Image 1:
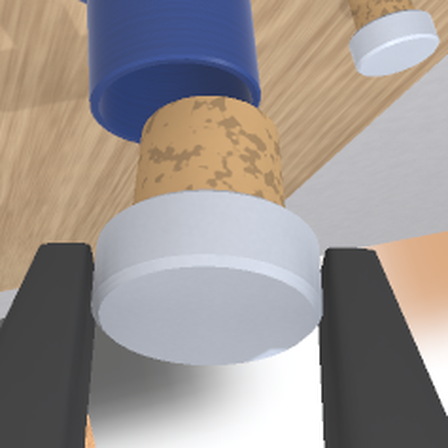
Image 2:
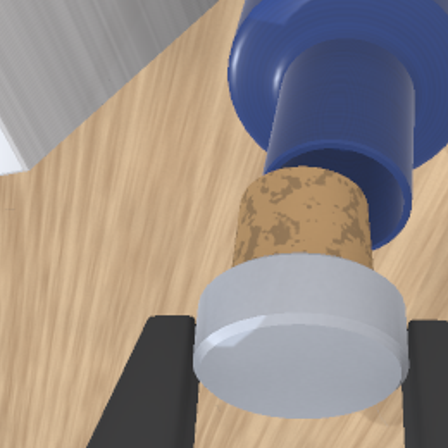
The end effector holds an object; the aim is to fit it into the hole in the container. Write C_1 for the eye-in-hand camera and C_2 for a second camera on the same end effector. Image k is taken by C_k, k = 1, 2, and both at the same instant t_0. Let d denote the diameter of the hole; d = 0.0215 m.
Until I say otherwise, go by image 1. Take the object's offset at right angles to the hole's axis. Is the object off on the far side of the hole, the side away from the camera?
Yes
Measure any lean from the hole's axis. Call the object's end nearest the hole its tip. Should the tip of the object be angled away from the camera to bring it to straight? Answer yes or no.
no
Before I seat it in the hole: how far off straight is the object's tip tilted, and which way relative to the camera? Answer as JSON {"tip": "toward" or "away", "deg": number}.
{"tip": "away", "deg": 9}
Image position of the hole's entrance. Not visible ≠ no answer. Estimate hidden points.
(176, 106)
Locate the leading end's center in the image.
(210, 141)
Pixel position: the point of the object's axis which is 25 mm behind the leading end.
(207, 296)
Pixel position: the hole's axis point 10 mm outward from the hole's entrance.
(180, 169)
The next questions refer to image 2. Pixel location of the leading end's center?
(303, 209)
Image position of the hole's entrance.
(335, 203)
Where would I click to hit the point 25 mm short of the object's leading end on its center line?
(301, 353)
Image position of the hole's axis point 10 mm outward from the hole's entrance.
(330, 247)
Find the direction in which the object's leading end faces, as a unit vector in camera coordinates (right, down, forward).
[0.01, -0.85, 0.53]
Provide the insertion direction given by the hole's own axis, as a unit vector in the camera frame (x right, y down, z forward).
[0.09, -0.74, 0.66]
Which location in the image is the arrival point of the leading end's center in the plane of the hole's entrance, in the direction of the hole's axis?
(306, 190)
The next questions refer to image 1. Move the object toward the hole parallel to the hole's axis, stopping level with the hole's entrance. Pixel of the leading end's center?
(207, 112)
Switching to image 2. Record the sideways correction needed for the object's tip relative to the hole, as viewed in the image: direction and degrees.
Right, 6°
